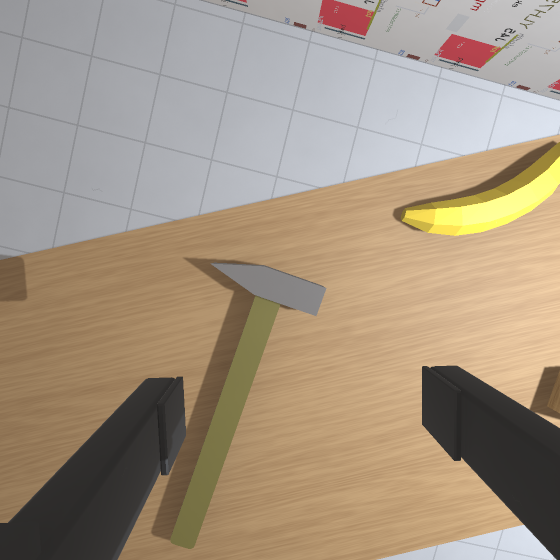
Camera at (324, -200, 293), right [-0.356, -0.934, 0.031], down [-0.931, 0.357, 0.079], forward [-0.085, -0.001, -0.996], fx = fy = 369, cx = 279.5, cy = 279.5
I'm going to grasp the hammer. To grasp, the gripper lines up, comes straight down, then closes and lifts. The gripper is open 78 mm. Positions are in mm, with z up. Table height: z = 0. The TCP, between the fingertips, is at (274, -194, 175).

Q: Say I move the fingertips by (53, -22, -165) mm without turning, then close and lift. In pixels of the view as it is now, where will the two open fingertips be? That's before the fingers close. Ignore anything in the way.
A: (234, 241) and (336, 238)

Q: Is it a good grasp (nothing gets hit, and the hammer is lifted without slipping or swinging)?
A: No.

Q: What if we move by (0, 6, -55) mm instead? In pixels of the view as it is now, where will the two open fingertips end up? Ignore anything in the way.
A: (199, 361) and (363, 355)

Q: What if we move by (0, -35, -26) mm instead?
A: (283, 346) and (476, 338)

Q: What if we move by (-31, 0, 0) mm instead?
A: (220, 489) and (450, 478)

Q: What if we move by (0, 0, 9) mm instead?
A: (178, 418) and (433, 406)

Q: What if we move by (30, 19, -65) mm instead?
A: (156, 310) and (313, 304)

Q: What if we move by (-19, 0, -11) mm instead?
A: (211, 439) and (425, 429)

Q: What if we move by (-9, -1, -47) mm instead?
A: (217, 379) and (387, 372)
